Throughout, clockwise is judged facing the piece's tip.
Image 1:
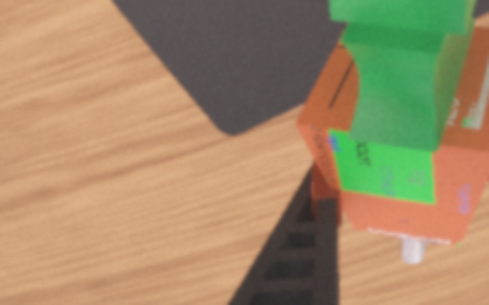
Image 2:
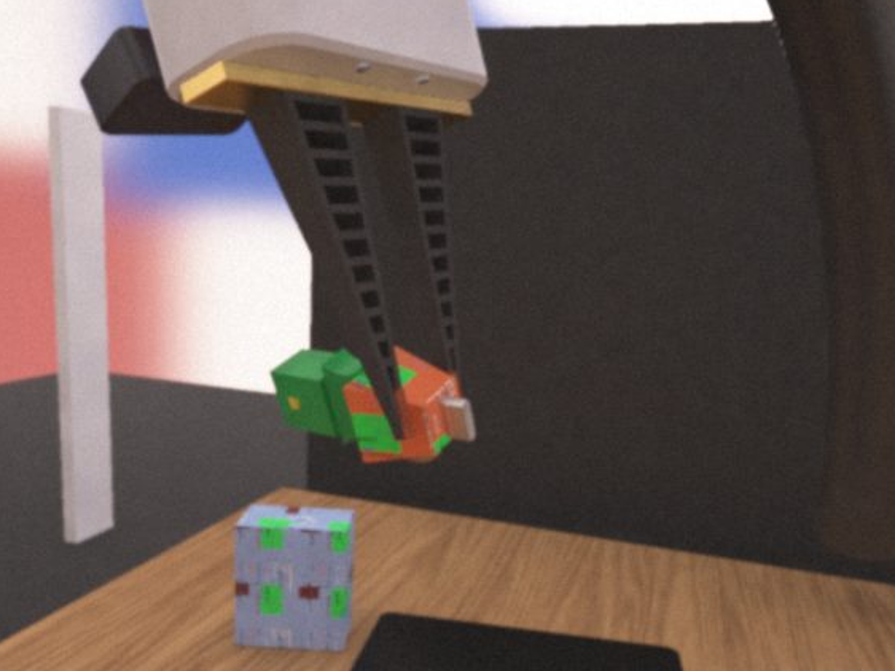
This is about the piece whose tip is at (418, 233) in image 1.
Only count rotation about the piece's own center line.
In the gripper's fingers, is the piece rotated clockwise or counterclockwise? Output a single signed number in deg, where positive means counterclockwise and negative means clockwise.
+19
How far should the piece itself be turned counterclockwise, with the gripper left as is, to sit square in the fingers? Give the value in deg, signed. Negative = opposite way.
-19
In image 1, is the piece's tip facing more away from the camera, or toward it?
Away
